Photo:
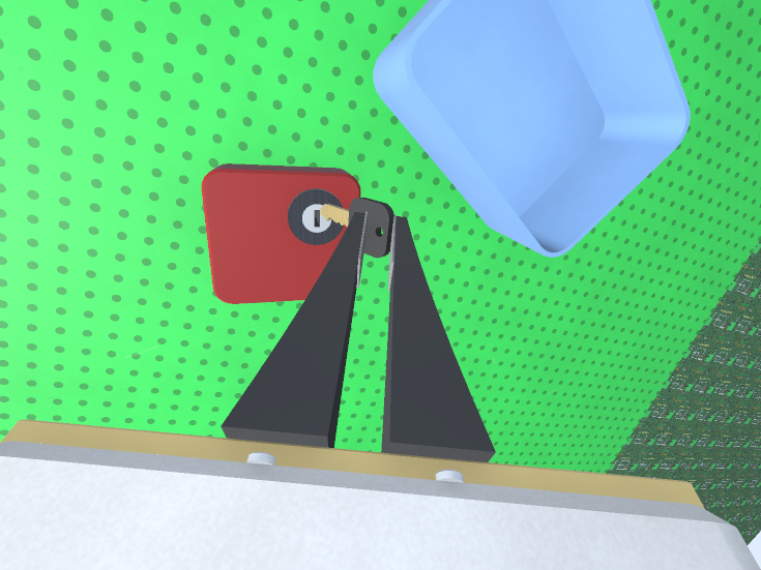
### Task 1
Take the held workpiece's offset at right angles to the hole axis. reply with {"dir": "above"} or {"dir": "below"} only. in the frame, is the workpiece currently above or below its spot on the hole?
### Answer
{"dir": "above"}
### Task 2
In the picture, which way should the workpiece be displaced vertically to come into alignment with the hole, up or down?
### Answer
Down
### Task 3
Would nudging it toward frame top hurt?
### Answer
Yes
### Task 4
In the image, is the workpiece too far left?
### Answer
No
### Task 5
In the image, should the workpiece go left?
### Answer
Yes
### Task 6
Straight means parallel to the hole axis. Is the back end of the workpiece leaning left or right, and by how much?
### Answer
Right, 33°
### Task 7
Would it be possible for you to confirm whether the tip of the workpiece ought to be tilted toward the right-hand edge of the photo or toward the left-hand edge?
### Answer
It ought to be tilted toward the right-hand edge.
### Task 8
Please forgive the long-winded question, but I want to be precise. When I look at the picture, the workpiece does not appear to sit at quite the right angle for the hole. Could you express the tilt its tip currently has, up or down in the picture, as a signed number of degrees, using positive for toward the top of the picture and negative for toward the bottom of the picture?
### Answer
+3°
